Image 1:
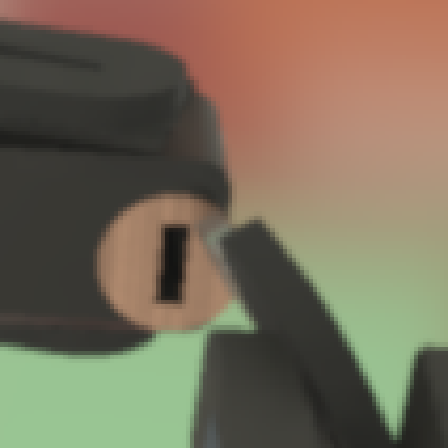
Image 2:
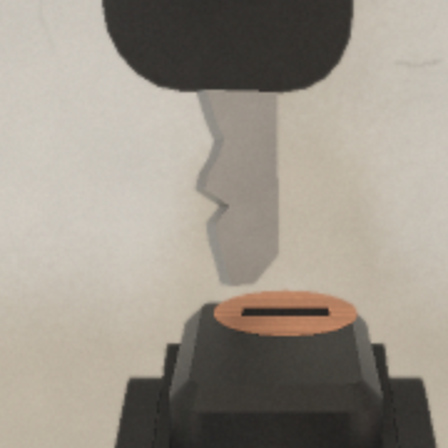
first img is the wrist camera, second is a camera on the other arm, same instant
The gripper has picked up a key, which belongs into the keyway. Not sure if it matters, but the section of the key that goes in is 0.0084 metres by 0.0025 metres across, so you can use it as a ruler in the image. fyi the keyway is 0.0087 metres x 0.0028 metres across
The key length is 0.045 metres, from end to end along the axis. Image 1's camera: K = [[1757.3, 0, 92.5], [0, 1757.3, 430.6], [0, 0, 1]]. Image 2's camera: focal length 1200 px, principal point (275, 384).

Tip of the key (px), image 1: (209, 228)
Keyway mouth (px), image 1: (172, 264)
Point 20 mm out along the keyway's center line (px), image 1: (181, 362)
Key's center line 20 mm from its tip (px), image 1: (275, 321)
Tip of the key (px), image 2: (237, 284)
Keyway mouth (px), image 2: (285, 312)
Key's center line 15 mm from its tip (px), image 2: (234, 134)
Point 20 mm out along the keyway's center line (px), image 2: (286, 109)
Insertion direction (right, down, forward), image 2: [0.00, 0.93, 0.37]
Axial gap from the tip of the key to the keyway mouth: 2.0 mm
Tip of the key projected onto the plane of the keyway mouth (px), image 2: (237, 303)
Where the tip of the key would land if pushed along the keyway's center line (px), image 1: (207, 219)
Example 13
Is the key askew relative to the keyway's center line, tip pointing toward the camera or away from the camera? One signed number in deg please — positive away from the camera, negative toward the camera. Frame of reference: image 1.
-2
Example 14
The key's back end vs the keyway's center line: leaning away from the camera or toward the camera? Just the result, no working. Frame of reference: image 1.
Away
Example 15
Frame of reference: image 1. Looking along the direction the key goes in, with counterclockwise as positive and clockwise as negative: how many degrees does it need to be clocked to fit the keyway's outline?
-28°
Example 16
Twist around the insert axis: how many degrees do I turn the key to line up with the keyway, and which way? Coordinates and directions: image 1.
28°, clockwise
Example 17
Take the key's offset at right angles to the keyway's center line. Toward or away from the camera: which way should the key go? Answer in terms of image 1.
Away from the camera
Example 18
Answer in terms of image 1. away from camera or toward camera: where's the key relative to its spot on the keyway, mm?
toward camera, 4.2 mm
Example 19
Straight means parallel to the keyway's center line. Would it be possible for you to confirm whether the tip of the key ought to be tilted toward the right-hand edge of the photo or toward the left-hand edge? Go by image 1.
It ought to be tilted toward the right-hand edge.
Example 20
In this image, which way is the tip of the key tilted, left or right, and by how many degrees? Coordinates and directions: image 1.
Left, 13 degrees
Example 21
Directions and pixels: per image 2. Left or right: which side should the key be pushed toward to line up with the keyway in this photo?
right
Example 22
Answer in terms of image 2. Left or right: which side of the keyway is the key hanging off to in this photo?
left
